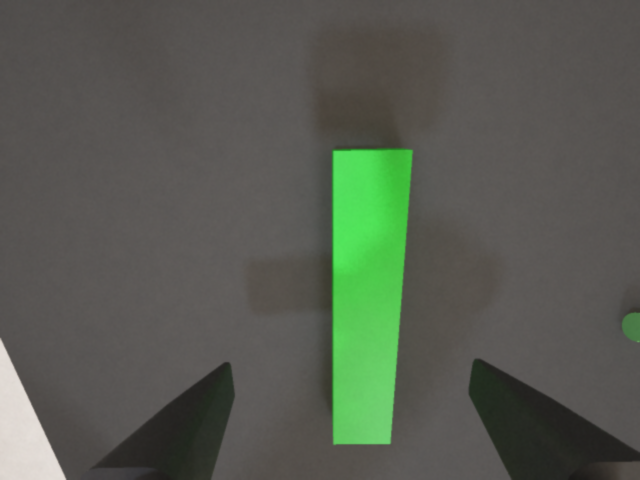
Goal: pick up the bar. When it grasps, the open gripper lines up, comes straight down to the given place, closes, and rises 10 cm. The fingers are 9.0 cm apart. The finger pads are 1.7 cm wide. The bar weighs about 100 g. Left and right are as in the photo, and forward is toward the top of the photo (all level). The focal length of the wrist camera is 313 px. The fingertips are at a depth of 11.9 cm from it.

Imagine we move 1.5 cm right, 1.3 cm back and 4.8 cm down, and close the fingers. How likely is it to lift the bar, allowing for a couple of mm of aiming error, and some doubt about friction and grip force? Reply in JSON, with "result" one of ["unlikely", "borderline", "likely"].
{"result": "borderline"}
